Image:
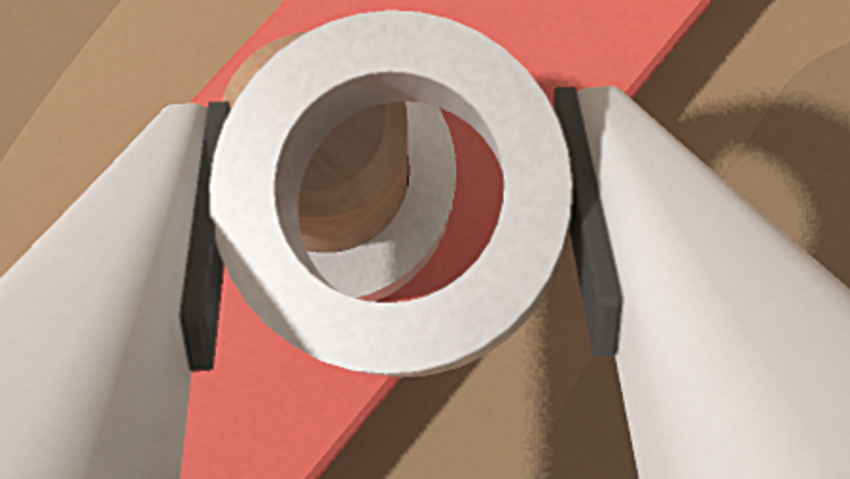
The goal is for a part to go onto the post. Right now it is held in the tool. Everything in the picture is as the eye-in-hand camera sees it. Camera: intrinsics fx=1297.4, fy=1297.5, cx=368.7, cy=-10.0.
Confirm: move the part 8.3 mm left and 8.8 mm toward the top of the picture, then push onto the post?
Not yet. Swing the part's upper end 6 degrees right, pivoting on its bottom. Then make that move, and guide it straight on.
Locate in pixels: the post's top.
(311, 117)
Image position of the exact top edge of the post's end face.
(312, 45)
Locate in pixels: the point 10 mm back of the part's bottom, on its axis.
(388, 185)
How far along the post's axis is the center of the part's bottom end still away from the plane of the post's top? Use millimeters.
Can't tell exactly when looking along the axis: about 0 to 9 mm. A side view would settle it.
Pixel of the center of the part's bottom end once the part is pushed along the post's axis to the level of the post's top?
(402, 213)
